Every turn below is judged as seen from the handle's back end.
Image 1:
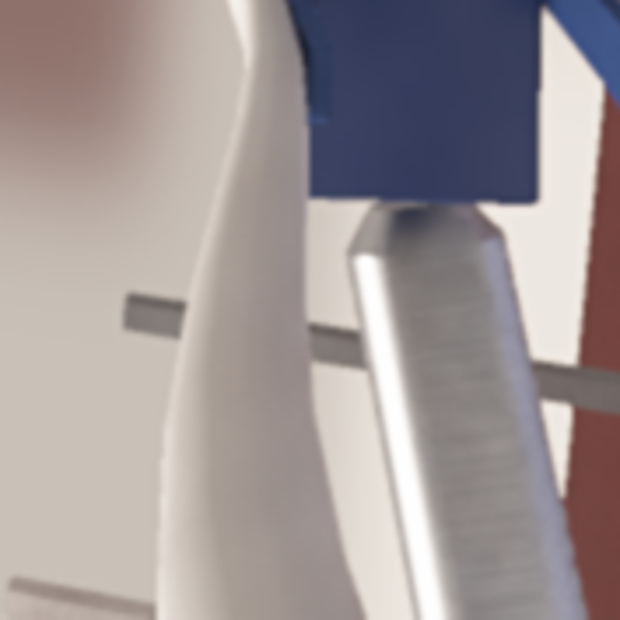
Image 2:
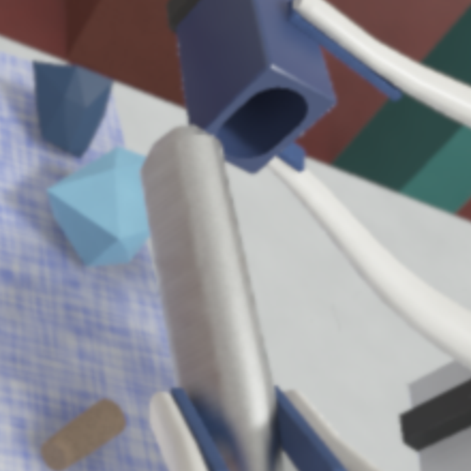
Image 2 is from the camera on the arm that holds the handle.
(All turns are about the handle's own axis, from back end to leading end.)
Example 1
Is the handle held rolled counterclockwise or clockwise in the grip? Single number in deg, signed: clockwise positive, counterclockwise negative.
29.2
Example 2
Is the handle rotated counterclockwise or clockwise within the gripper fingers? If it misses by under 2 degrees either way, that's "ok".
Clockwise
